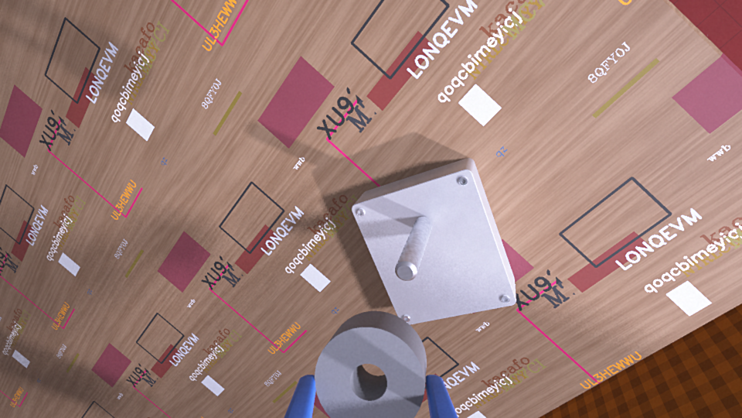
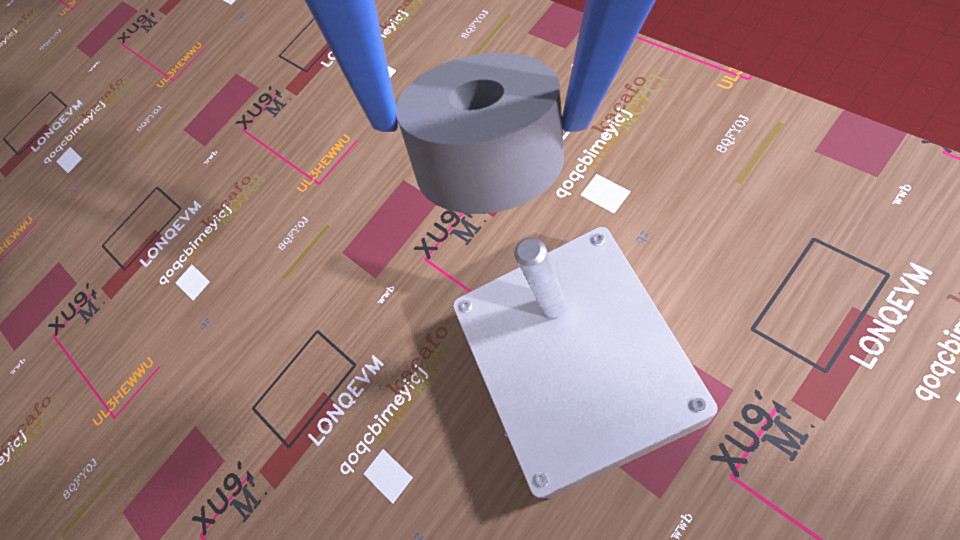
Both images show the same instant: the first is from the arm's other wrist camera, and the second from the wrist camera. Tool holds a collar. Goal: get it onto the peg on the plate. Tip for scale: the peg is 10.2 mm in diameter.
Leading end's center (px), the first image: (377, 359)
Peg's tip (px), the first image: (405, 272)
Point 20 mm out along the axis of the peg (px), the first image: (396, 296)
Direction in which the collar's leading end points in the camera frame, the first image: [0.16, -0.05, 0.99]
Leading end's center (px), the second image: (489, 164)
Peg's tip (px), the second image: (529, 249)
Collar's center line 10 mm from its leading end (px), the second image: (482, 126)
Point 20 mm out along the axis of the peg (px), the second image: (516, 220)
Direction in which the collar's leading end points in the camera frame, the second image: [0.16, 0.66, 0.73]
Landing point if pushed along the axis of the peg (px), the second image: (531, 258)
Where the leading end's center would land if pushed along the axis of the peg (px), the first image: (406, 279)
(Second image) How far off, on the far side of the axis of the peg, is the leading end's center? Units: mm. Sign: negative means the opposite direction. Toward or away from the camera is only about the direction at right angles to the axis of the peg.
-3.2
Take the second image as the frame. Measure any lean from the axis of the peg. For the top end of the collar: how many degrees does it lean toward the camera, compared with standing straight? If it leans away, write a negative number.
-16°
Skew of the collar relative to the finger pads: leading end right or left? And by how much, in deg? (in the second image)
9 deg right
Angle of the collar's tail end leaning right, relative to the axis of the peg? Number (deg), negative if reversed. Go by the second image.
11
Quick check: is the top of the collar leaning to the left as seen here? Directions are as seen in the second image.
No.
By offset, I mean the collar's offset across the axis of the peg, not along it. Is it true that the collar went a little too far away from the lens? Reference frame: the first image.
Yes
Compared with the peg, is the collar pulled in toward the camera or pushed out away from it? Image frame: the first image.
Pushed out
